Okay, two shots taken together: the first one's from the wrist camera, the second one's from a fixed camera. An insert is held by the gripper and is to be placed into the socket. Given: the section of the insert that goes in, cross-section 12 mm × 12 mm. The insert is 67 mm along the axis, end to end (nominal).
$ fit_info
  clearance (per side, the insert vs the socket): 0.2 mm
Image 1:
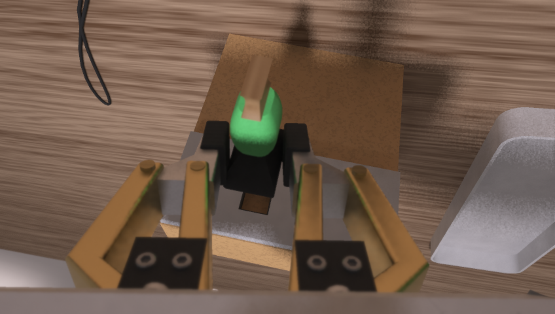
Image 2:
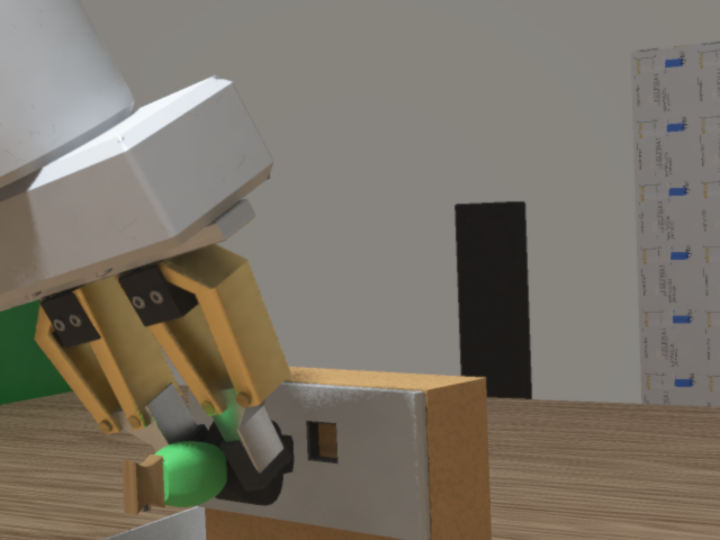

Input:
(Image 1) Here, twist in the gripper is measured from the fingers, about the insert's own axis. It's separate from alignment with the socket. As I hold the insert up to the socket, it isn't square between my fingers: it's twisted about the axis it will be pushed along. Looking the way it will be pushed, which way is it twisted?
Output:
Clockwise
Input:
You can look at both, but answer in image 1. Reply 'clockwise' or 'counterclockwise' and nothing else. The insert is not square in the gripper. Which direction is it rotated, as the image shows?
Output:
clockwise
